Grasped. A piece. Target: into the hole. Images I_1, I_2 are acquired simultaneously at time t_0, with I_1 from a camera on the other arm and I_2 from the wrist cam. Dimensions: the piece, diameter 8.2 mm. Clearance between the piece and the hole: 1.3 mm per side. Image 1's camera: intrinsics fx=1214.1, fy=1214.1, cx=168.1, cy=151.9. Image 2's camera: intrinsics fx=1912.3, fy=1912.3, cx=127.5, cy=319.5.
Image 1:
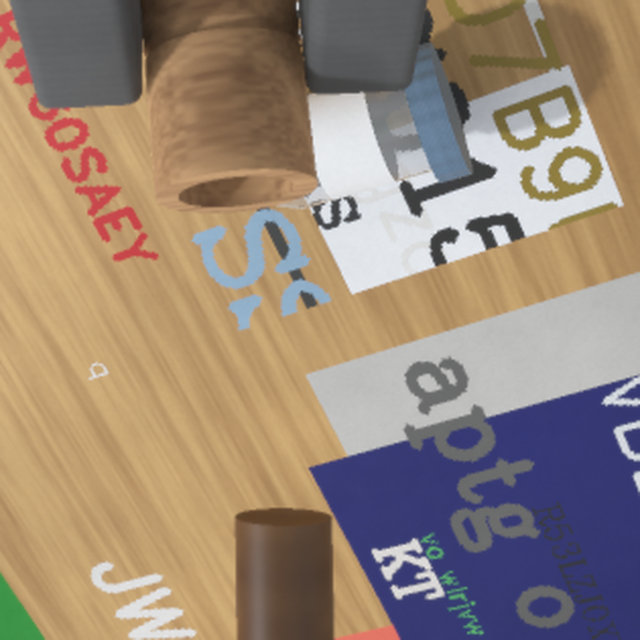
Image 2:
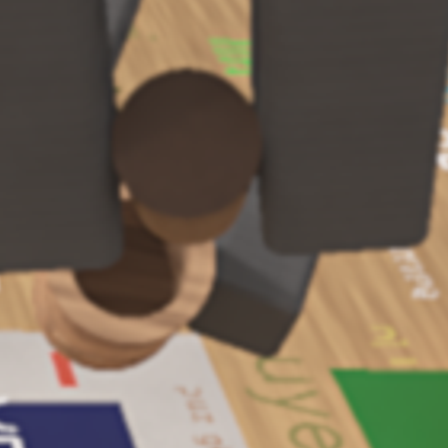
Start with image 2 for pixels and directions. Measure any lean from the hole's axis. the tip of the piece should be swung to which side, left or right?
left
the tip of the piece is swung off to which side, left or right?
right
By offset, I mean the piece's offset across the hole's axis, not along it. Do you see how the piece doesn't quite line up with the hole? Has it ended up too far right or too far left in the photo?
It's ended up too far right.
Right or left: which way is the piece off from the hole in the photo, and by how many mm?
Right, 1.4 mm
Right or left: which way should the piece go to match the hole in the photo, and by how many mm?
Left, 1.4 mm
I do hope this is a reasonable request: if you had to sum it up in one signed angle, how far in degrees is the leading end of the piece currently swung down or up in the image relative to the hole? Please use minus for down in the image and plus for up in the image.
+8°
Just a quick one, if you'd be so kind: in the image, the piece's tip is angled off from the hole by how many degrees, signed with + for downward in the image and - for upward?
-8°
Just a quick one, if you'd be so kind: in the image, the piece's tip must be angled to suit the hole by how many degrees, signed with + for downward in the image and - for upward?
+8°
